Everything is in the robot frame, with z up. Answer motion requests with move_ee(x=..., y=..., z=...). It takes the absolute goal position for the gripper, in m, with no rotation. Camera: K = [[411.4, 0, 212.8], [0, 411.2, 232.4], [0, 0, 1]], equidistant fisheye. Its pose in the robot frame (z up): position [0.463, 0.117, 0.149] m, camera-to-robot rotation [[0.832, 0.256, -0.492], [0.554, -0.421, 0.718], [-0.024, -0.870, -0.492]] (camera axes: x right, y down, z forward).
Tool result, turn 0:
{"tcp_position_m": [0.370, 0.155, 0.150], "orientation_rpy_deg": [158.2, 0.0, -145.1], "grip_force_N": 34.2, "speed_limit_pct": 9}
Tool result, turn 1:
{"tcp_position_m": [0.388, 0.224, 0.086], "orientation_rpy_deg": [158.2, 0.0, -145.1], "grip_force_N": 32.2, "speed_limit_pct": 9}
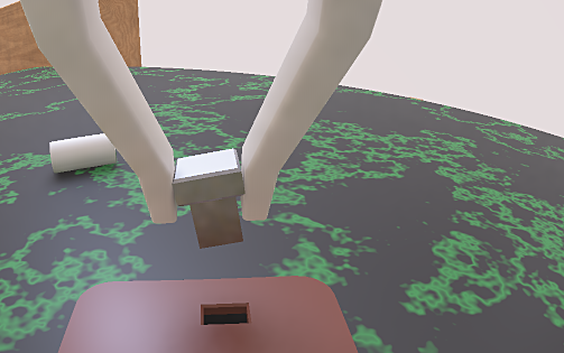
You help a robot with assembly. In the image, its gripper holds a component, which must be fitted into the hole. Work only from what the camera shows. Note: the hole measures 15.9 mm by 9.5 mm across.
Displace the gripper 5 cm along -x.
move_ee(x=0.338, y=0.224, z=0.086)
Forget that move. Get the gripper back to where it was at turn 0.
move_ee(x=0.370, y=0.155, z=0.150)
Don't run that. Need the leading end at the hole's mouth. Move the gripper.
move_ee(x=0.398, y=0.211, z=0.064)
